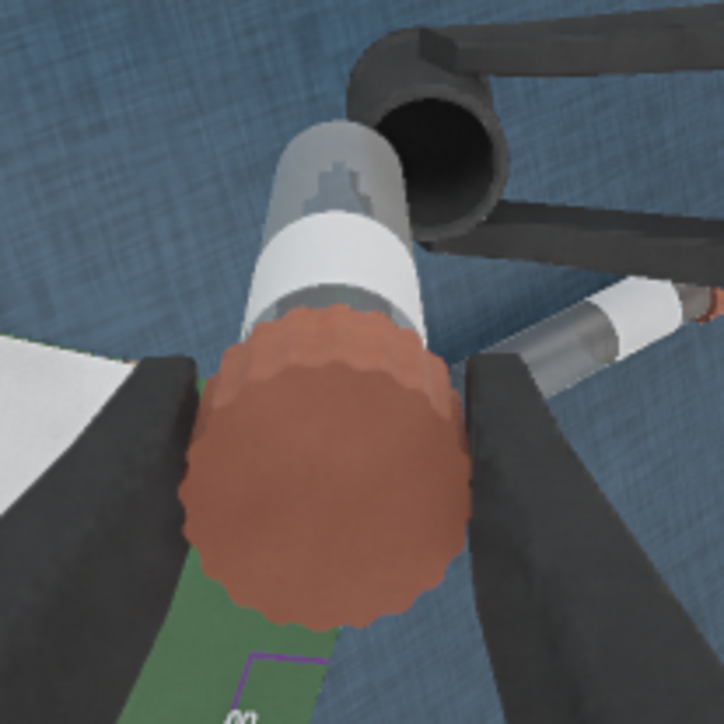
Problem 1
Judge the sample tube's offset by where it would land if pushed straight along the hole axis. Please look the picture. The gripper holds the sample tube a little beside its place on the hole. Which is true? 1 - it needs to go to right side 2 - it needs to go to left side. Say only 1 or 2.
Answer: 1

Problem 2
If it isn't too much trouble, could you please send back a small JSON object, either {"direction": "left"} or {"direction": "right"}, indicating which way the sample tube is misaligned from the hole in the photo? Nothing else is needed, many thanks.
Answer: {"direction": "left"}

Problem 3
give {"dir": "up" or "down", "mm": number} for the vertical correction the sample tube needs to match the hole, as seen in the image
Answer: {"dir": "up", "mm": 1.5}

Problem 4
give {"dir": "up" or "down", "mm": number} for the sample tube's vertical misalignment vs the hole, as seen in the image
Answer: {"dir": "down", "mm": 1.5}
